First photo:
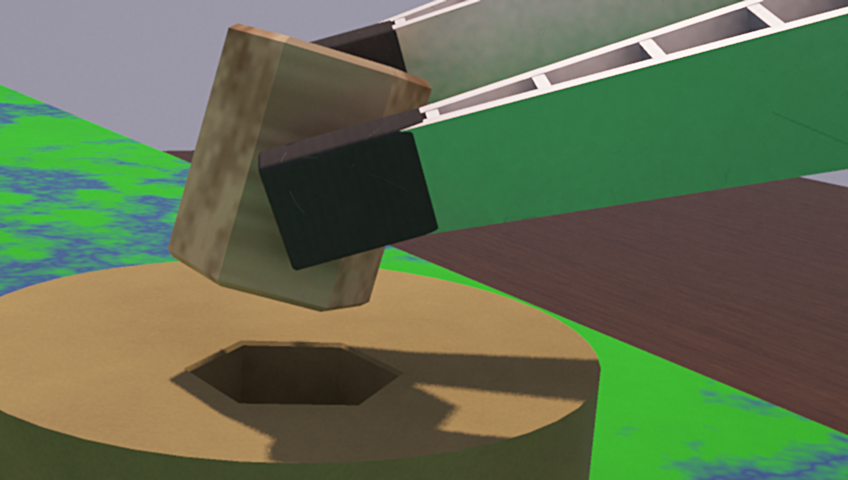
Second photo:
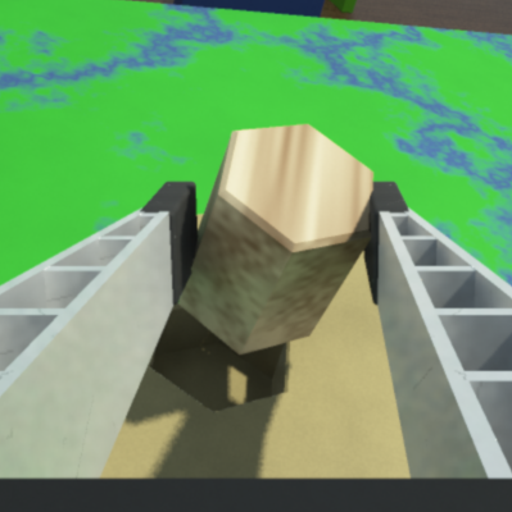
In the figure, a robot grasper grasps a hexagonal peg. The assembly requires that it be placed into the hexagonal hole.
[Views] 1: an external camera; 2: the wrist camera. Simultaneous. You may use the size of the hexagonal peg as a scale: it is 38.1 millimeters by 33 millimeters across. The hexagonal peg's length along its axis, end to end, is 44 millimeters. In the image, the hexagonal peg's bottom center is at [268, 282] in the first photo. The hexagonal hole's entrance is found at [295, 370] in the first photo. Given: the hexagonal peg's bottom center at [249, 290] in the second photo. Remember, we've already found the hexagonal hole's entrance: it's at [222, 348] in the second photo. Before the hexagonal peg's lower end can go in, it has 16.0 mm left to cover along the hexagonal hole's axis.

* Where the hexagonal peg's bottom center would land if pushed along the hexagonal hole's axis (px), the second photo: [235, 335]
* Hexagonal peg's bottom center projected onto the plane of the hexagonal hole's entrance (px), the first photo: [264, 364]
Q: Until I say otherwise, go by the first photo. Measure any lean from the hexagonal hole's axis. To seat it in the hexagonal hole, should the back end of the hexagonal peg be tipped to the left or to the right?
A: left
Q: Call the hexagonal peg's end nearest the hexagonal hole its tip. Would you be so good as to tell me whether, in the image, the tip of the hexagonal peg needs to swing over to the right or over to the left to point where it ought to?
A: It needs to swing 13° over to the right.
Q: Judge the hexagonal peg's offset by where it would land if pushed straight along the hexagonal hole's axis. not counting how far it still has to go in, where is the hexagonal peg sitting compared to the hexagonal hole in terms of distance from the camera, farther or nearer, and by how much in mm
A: farther, 3 mm
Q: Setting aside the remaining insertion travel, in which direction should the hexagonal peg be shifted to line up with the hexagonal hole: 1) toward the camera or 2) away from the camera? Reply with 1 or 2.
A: 1
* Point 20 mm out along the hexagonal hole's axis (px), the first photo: [300, 265]
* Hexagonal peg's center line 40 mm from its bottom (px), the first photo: [328, 71]
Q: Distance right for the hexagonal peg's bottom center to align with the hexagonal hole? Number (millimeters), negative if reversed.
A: 6
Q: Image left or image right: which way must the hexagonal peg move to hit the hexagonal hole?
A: Image right
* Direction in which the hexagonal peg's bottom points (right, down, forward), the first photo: [-0.28, 0.95, 0.10]
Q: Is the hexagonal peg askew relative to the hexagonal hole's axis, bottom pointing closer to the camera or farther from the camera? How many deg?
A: Closer, 5°
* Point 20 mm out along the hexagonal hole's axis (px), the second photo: [239, 291]
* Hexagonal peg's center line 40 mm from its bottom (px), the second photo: [297, 189]
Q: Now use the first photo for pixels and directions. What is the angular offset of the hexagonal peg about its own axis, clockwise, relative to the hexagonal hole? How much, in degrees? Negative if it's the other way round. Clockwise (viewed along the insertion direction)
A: 0
